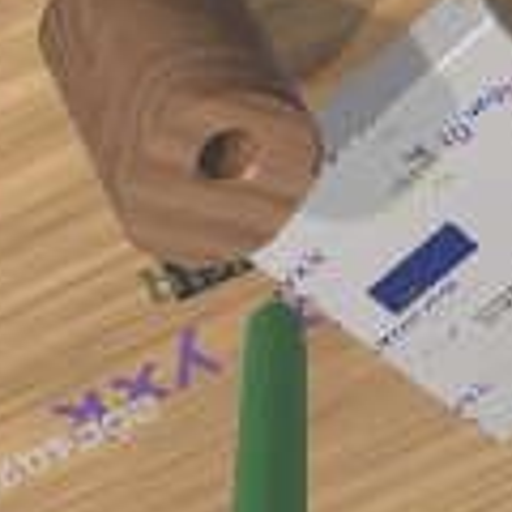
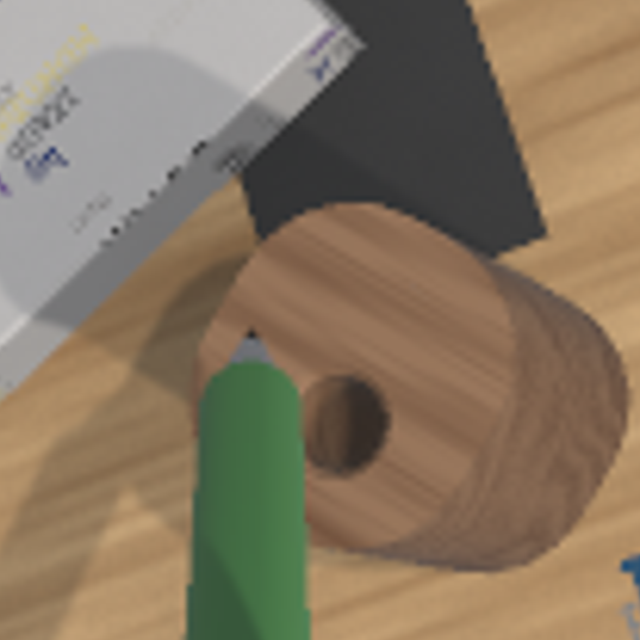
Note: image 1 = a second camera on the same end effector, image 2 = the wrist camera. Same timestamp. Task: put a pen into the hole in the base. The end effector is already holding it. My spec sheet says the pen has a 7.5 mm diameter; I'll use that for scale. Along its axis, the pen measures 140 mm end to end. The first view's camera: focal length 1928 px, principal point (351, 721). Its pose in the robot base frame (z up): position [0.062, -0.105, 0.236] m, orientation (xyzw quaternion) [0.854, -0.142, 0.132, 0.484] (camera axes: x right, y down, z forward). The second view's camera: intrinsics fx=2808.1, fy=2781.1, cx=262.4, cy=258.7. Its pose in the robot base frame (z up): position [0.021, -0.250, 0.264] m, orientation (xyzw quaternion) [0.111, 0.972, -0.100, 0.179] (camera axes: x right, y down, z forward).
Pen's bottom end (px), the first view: (277, 291)
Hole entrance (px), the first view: (231, 158)
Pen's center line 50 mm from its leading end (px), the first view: (272, 426)
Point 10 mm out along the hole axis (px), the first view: (255, 206)
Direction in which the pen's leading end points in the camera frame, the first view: [-0.02, -0.49, 0.87]
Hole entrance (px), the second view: (334, 422)
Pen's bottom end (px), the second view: (251, 333)
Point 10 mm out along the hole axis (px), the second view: (292, 410)
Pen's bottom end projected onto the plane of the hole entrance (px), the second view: (343, 365)
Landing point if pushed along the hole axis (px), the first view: (224, 188)

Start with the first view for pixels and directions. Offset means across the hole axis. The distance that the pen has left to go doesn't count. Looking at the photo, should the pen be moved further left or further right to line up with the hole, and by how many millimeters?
Further right, 2.6 mm

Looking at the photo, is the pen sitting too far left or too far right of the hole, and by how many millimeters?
Too far left, 2.6 mm

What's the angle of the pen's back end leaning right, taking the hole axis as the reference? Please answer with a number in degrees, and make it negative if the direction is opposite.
-8

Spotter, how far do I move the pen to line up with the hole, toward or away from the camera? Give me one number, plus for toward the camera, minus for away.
+4.3 mm

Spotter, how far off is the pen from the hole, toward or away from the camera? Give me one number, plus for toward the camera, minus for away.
-4.3 mm

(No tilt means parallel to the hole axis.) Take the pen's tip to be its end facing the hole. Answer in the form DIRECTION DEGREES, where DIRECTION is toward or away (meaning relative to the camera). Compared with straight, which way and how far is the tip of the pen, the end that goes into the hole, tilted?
away 33

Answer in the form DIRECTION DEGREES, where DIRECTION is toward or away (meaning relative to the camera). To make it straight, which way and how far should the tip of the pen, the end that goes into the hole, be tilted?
toward 33
